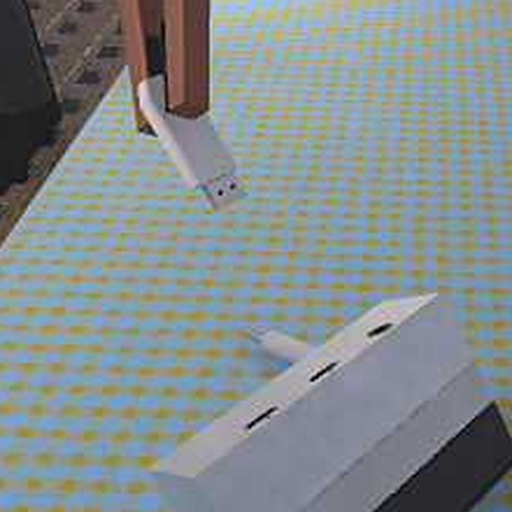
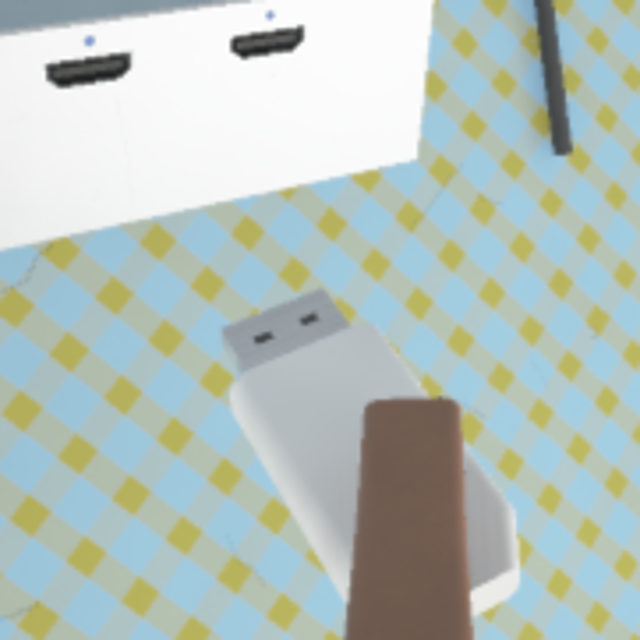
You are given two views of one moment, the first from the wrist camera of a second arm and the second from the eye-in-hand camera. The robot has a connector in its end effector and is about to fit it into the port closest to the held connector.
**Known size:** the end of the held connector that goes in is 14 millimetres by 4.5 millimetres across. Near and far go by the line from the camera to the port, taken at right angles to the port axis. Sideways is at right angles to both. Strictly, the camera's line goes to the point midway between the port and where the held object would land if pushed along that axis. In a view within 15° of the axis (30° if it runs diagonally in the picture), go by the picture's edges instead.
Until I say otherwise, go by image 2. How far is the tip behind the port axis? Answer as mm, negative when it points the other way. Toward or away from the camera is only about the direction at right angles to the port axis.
3.3
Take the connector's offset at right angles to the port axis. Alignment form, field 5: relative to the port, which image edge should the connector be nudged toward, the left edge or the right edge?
Right edge
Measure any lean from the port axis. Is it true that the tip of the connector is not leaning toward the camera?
No
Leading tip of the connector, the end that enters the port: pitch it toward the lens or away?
Away
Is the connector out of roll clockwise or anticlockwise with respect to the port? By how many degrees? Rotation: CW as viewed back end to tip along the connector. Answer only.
anticlockwise, 9°
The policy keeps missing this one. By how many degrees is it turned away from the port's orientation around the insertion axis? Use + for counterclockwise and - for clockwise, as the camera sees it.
9°
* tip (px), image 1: (230, 203)
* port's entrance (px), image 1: (323, 371)
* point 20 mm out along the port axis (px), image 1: (299, 324)
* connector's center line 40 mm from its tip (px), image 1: (164, 94)
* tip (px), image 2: (272, 318)
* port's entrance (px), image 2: (89, 70)
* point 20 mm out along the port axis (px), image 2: (134, 123)
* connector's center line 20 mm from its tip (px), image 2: (347, 431)
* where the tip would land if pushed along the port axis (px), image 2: (89, 93)
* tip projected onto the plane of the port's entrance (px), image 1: (318, 371)
